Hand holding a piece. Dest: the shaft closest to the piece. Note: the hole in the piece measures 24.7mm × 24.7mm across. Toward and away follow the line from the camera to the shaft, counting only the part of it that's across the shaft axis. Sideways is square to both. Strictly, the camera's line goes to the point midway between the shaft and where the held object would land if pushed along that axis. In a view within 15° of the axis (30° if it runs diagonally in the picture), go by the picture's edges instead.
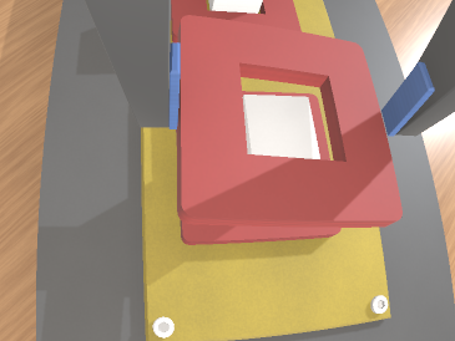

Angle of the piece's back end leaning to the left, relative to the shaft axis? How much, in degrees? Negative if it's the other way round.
-1.7
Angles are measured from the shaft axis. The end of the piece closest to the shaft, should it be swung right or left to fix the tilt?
It should be swung right.
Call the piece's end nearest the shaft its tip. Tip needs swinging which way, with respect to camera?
Away from the camera.
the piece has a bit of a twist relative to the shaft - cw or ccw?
cw
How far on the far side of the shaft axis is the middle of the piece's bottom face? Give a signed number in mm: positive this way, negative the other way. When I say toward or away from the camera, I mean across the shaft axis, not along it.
-6.3
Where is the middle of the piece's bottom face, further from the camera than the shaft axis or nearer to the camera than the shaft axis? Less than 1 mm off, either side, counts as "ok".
nearer
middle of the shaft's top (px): x=282, y=126
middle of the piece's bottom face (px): x=284, y=122
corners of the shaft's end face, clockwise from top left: x=243, y=94, x=308, y=96, x=320, y=158, x=252, y=159
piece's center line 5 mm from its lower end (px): x=291, y=112
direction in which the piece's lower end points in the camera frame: [-0.16, 0.40, 0.90]
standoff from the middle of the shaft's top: 11.6 mm
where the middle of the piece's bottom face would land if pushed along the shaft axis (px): x=270, y=141
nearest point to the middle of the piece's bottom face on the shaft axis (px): x=296, y=105
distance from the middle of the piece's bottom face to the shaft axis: 6.3 mm
